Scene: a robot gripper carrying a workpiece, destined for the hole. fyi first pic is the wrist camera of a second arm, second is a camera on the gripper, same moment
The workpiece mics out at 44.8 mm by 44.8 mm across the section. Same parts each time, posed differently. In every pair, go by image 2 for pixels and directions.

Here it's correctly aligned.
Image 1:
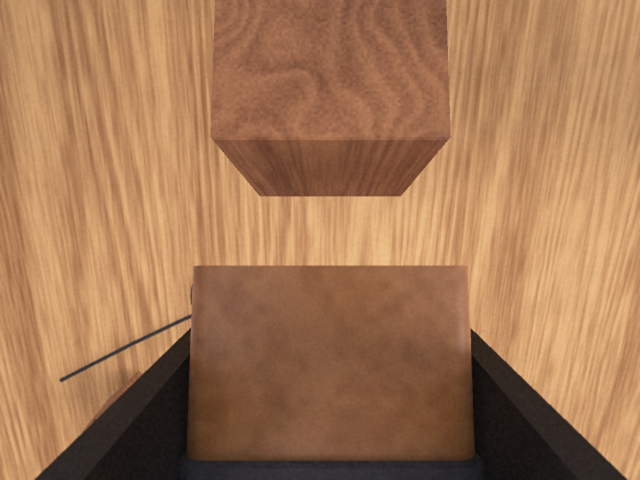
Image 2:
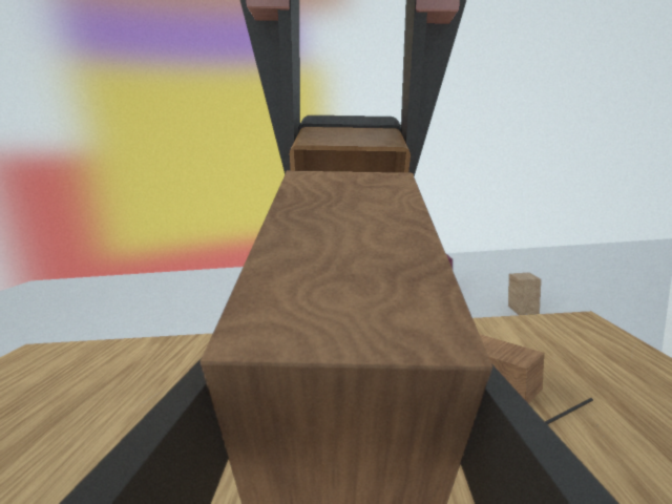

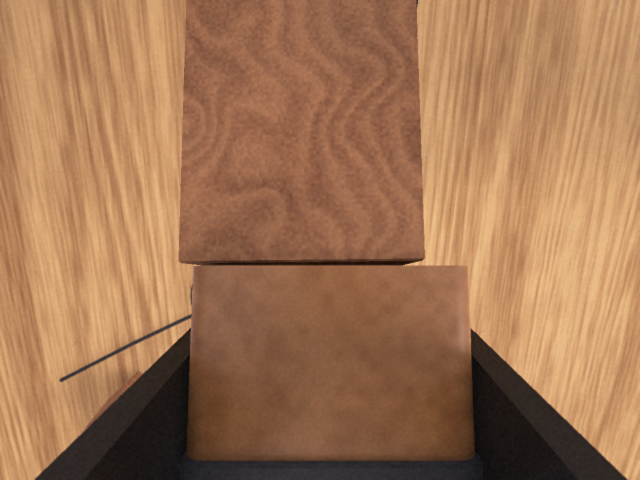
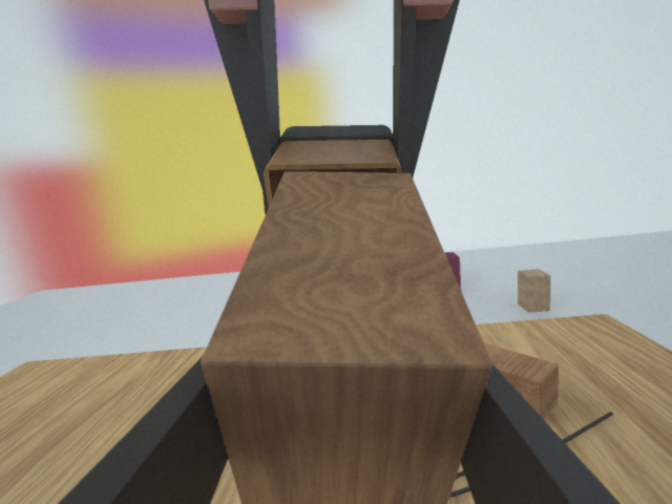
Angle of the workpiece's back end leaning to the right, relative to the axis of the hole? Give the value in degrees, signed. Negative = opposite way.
0
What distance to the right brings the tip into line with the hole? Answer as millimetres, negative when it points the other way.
-4.7

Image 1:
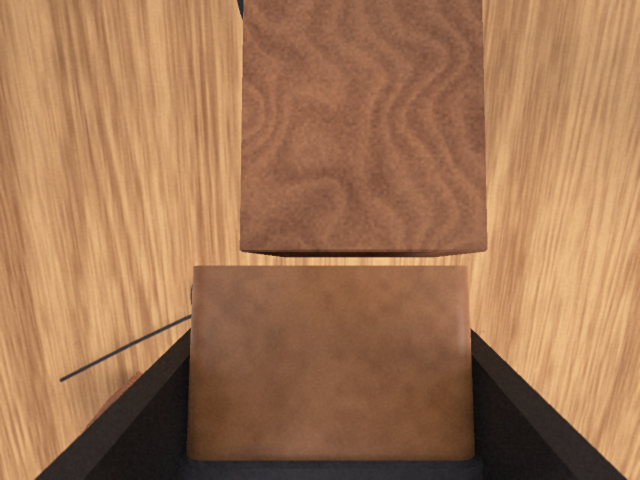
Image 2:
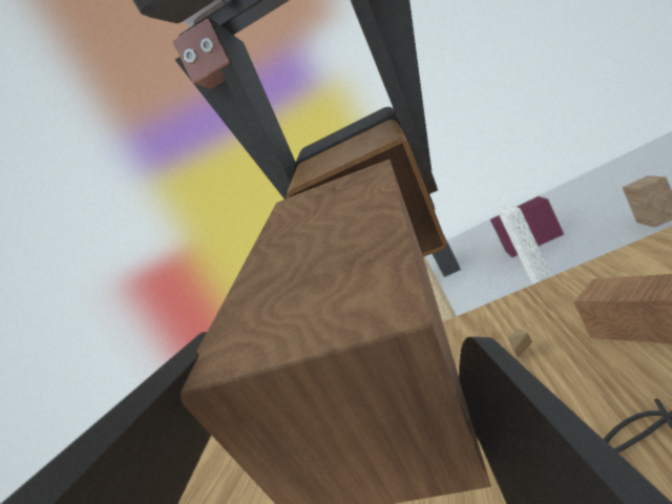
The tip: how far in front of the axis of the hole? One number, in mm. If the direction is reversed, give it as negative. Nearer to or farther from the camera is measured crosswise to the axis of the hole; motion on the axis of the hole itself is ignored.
-2.8
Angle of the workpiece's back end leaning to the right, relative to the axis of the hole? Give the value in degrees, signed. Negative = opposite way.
-1
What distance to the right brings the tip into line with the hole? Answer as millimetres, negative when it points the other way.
6.4

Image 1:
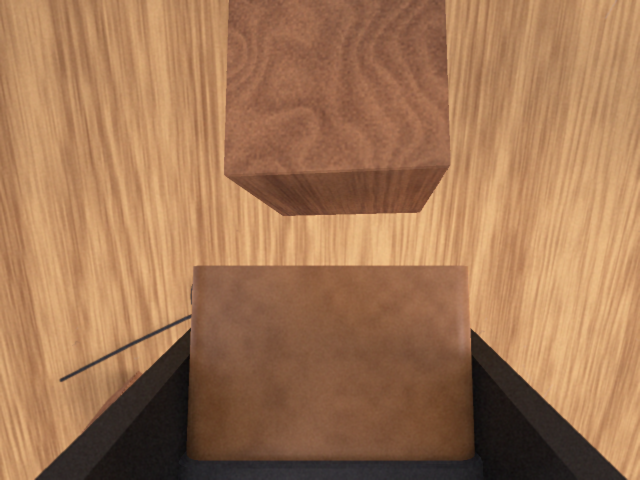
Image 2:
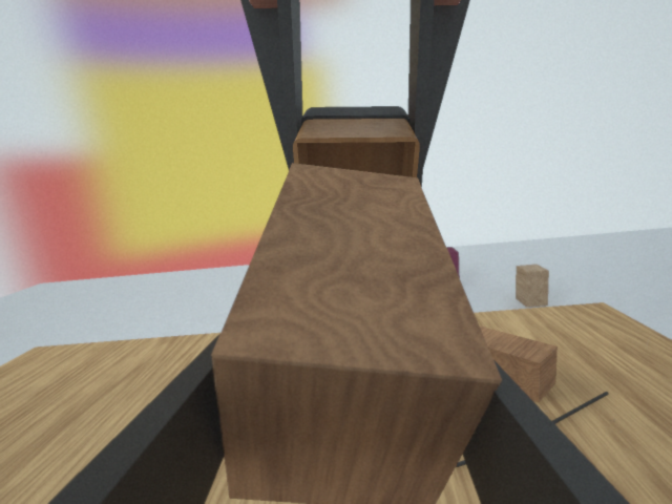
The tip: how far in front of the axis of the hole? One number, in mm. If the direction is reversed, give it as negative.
-3.7
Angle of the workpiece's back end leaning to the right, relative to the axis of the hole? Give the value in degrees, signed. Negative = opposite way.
0
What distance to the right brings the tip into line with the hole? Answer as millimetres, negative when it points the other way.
3.3

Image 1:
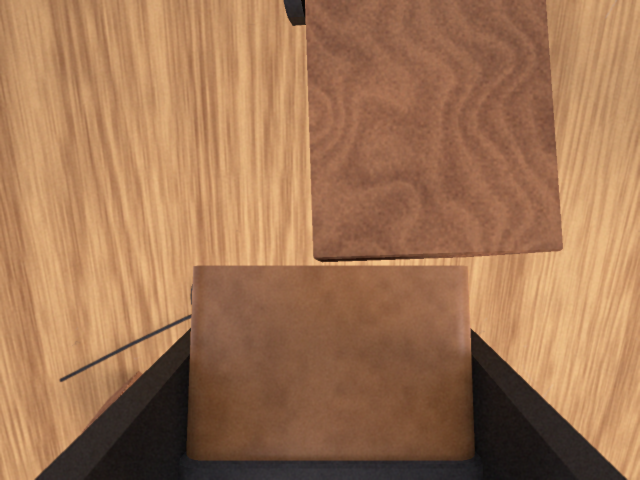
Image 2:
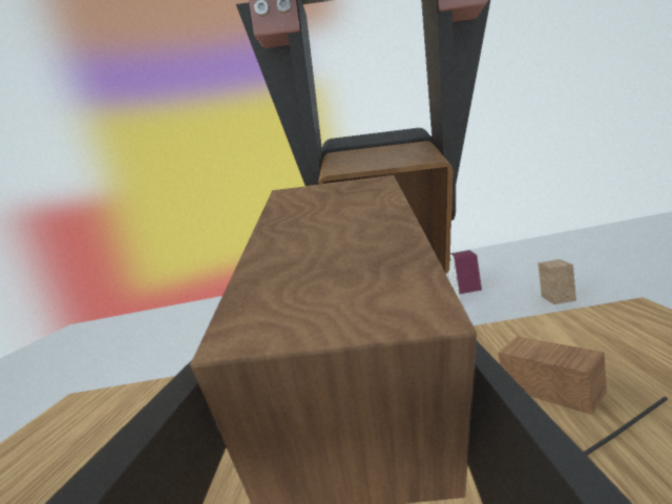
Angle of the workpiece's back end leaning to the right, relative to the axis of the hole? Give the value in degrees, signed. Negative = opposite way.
2
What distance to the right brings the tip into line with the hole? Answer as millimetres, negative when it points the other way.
19.3
